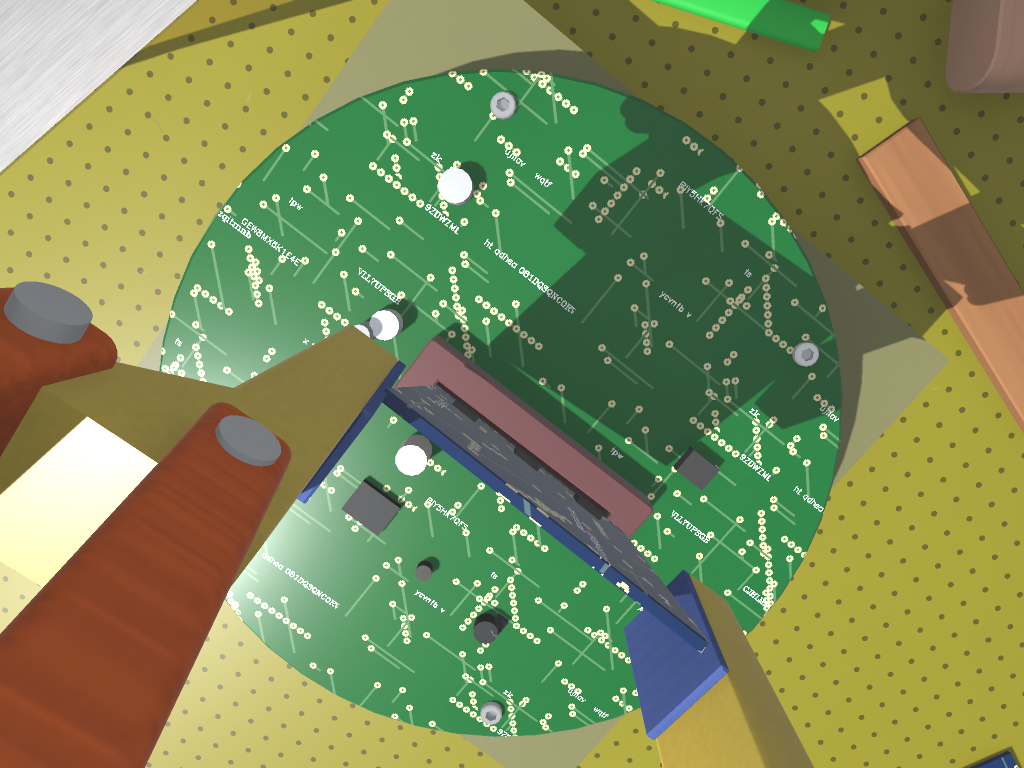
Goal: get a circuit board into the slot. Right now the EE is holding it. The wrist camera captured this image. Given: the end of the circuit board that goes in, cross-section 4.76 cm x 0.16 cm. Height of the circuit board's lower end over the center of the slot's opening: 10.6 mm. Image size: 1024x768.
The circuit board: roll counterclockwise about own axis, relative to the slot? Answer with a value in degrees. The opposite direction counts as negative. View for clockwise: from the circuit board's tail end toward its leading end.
0

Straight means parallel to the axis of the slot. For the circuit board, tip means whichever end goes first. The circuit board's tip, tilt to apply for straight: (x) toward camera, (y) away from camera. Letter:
x

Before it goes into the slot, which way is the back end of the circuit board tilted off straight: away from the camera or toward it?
The back end is tilted 10° toward the camera.

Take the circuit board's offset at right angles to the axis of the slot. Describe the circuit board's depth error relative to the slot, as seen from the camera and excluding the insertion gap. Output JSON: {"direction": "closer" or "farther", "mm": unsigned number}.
{"direction": "closer", "mm": 1.3}

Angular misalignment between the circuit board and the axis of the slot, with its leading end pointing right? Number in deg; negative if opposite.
-1

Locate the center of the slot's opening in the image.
(523, 452)

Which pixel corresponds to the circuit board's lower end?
(527, 461)

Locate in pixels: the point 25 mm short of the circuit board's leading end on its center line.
(532, 480)

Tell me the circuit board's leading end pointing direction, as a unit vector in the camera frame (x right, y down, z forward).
[0.00, 0.01, 1.00]

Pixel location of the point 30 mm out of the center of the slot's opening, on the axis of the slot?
(524, 502)

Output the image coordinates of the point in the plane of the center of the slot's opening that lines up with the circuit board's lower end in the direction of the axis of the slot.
(527, 446)

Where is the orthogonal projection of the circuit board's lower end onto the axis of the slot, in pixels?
(523, 467)
